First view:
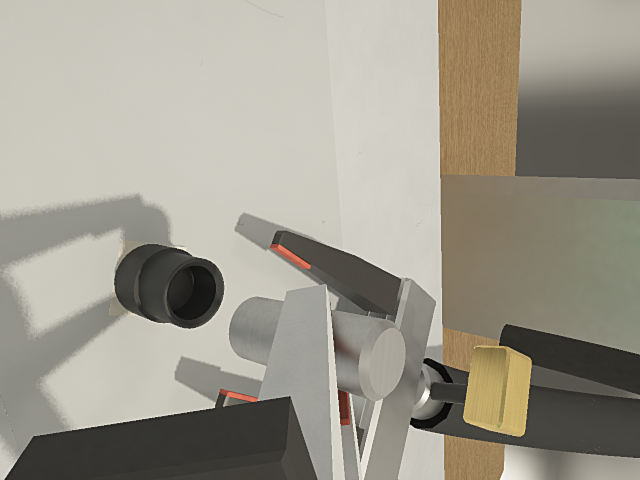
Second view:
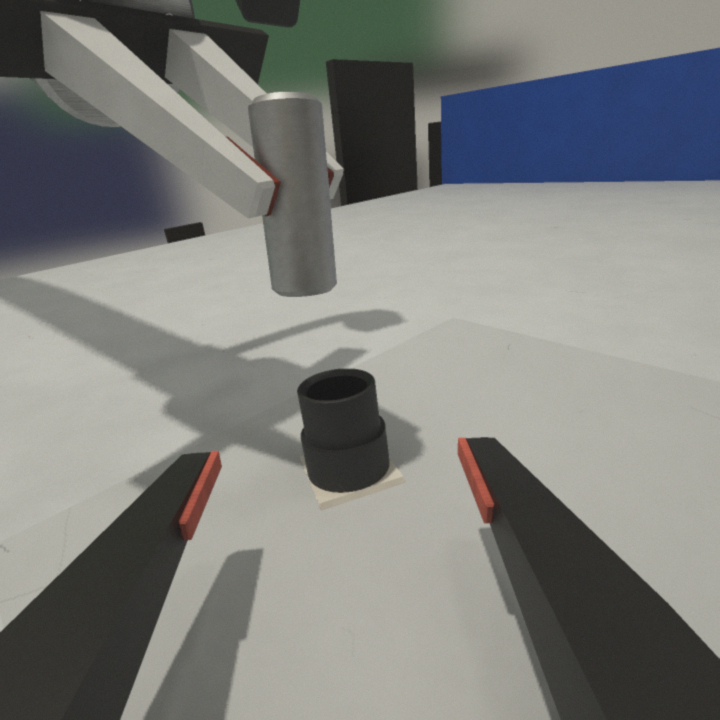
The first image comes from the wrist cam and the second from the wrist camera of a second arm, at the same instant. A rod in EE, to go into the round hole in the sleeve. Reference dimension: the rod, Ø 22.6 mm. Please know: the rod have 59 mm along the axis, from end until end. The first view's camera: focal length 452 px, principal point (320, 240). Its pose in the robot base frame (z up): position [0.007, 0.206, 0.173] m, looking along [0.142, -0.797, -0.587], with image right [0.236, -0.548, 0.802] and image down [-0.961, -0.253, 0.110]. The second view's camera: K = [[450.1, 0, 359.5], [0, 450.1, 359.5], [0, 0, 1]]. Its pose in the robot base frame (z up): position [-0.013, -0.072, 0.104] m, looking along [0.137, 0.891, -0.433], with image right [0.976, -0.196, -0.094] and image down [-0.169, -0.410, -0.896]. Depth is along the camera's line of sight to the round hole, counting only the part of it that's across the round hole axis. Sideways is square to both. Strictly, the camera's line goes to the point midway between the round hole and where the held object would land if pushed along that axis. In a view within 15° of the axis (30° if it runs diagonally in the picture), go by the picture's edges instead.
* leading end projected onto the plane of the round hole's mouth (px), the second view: (321, 386)
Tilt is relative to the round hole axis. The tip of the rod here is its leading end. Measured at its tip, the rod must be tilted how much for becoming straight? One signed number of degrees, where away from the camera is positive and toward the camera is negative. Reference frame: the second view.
+2°
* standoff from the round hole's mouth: 36.8 mm
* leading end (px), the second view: (305, 291)
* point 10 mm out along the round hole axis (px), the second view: (332, 359)
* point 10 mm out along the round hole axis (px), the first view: (210, 297)
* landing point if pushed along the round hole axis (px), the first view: (192, 306)
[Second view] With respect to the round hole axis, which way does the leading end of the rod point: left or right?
left
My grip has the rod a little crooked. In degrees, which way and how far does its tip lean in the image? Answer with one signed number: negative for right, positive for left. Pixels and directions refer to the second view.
3°
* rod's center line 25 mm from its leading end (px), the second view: (297, 216)
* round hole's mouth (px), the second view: (335, 383)
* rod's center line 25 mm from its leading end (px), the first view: (299, 339)
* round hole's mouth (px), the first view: (196, 293)
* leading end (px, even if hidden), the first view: (250, 326)
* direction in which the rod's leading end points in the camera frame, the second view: [0.07, 0.94, 0.33]
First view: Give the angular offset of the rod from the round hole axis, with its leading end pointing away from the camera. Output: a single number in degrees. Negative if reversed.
2
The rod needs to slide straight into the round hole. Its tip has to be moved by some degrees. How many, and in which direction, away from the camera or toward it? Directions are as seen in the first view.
2 degrees, toward the camera.
